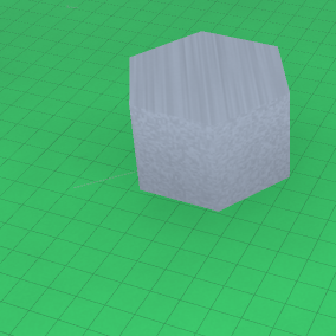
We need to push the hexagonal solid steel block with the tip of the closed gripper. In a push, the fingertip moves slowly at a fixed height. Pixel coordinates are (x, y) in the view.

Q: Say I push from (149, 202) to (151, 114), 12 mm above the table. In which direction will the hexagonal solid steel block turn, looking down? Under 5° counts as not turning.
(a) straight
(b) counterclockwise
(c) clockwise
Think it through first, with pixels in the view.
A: In the view, it goes mostly up.
The center of mass is at (209, 117). Projected to the push's height, it's at (210, 124).
The push's line passes left of the center of mass.
Pushing up, left of the center of mass, turns it clockwise.
Answer: c
